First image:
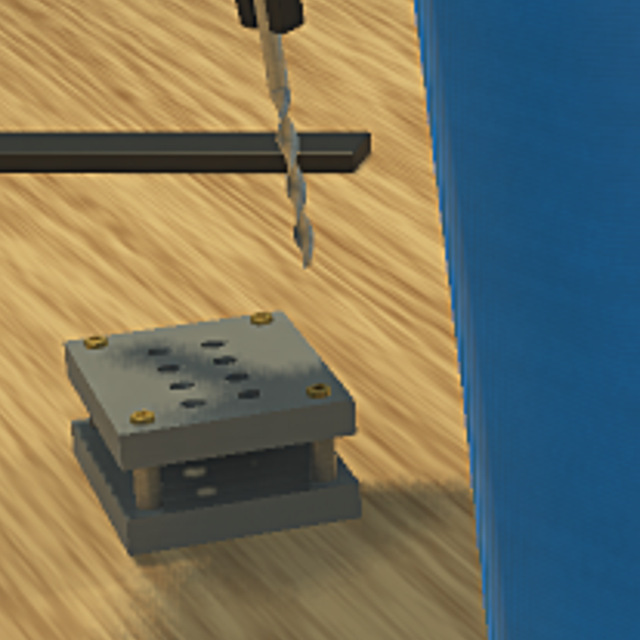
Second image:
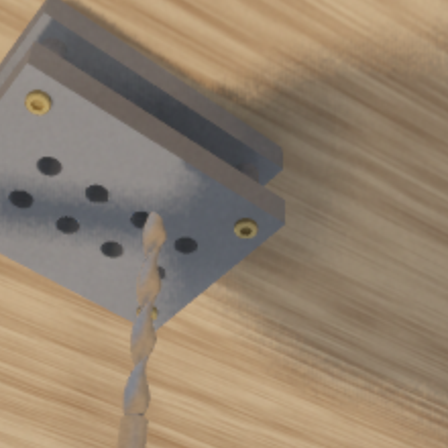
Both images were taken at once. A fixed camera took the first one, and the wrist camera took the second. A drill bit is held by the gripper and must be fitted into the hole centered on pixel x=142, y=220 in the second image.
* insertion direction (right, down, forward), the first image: [0.03, 0.97, 0.25]
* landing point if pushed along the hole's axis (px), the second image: (164, 150)
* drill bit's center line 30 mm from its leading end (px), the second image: (139, 375)
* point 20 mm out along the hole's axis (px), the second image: (132, 295)
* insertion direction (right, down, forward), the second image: [0.07, -0.70, 0.71]
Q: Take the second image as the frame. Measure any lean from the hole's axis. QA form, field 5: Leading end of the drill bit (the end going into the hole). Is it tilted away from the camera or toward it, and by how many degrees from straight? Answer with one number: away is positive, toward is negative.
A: -7°
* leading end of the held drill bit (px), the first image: (308, 264)
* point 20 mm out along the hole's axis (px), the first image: (230, 278)
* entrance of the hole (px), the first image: (237, 377)
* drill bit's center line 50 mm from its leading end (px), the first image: (268, 23)
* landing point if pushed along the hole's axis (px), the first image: (314, 353)
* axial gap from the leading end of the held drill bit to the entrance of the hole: 18 mm
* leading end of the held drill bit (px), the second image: (156, 219)
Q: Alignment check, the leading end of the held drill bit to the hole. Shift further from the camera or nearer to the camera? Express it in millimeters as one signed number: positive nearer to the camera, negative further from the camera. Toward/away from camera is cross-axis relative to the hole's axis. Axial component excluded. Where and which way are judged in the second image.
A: -18
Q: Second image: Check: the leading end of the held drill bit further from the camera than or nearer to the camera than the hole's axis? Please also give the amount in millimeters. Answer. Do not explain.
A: nearer, 18 mm
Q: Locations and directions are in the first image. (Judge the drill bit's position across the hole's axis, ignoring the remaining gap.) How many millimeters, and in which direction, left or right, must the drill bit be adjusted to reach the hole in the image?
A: 15 mm, left
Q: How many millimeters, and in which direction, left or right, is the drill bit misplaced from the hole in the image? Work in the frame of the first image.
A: 15 mm, right
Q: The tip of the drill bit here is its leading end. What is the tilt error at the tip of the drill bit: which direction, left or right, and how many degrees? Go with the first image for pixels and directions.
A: Right, 5°
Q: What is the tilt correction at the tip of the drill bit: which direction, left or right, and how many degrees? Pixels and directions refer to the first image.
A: Left, 5°
